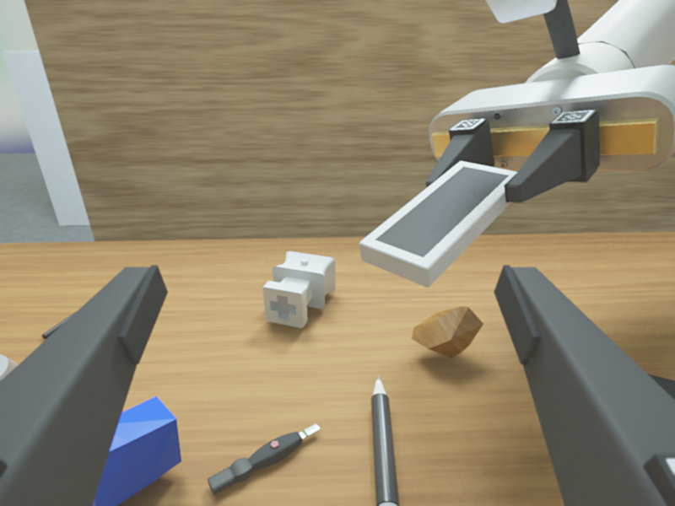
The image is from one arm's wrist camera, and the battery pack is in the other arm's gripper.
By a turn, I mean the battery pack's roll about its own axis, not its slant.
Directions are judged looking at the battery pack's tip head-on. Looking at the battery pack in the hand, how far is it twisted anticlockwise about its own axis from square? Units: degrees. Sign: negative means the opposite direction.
-11

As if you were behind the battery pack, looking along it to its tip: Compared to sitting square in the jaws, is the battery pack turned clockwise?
No

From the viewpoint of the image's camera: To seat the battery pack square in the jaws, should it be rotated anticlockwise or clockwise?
Anticlockwise
